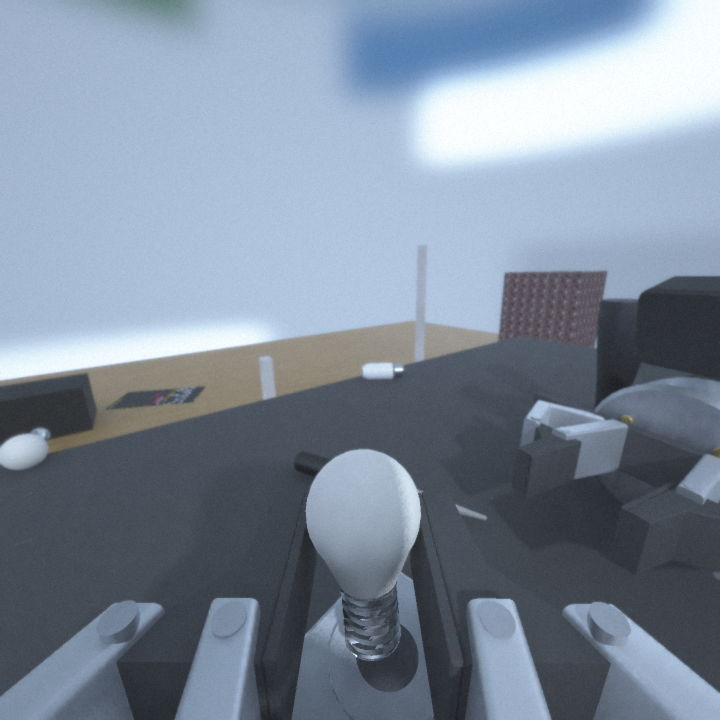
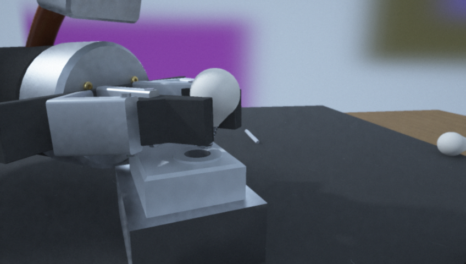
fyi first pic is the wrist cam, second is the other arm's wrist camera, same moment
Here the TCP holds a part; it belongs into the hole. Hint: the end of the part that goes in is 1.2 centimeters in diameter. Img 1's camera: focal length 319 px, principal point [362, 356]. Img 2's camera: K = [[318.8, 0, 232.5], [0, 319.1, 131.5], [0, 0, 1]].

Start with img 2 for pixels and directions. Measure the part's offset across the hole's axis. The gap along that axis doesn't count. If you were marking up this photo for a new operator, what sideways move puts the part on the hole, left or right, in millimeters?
Left, 1.7 mm
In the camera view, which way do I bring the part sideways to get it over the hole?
To the left
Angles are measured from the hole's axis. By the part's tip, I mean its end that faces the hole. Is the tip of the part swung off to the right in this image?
No.
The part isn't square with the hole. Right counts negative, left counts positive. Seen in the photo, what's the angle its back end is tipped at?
-16°
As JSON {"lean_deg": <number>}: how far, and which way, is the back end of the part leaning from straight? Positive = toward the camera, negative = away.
{"lean_deg": 6}
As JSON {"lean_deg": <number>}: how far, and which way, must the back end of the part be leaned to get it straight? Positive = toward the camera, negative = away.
{"lean_deg": -6}
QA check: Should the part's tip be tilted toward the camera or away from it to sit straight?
The tip should be tilted 6° toward the camera.
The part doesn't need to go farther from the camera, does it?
No, it doesn't.
